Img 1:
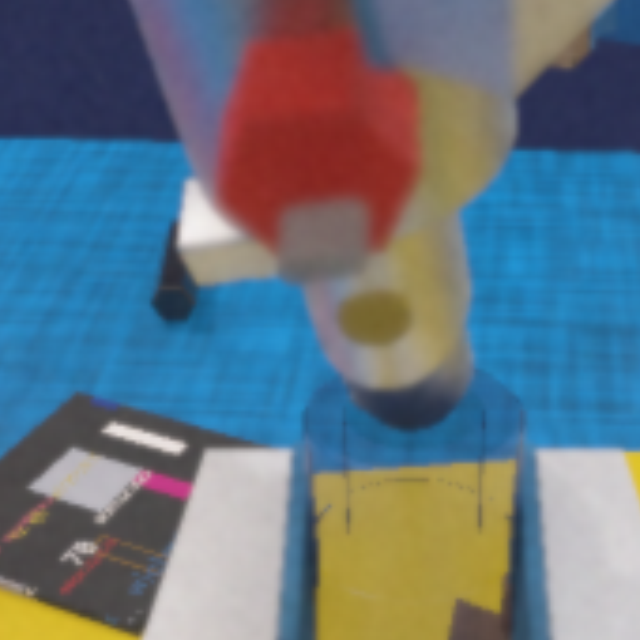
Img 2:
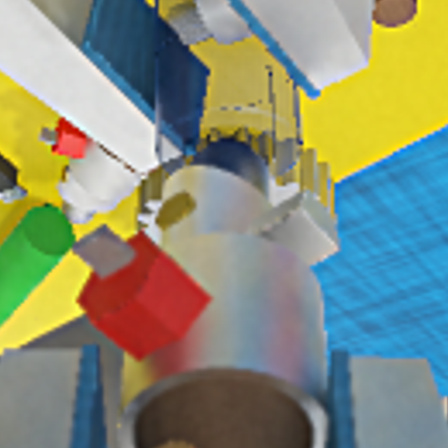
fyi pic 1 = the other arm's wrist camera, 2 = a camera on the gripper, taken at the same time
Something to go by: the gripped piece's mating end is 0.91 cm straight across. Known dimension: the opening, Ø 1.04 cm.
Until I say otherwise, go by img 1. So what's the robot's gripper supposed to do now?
Tilt the gripped piece's rear end 9.2 deg to the right and 16.7 deg away from the viewer, pivoting on its tip. Then guide it straight in.
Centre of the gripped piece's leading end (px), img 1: (415, 396)
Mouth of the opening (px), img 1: (414, 410)
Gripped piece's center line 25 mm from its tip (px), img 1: (346, 105)
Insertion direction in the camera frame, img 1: [0.00, 0.80, 0.59]
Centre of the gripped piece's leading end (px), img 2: (228, 162)
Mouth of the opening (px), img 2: (229, 152)
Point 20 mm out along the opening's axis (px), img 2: (235, 314)
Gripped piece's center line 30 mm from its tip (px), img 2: (224, 361)
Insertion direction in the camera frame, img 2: [-0.03, -0.93, 0.37]
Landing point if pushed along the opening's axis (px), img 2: (227, 152)
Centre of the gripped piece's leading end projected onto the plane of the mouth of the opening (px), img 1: (415, 411)
